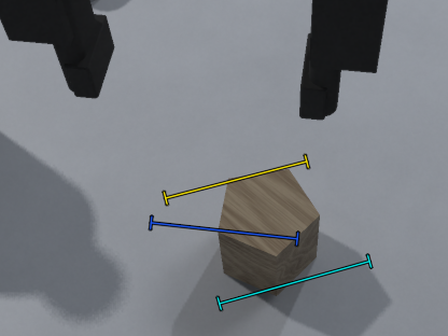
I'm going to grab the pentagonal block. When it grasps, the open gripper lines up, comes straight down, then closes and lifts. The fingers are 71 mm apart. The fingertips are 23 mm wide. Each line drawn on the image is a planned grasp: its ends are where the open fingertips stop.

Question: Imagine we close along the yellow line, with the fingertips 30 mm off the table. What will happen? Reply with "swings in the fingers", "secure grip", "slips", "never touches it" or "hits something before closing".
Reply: secure grip
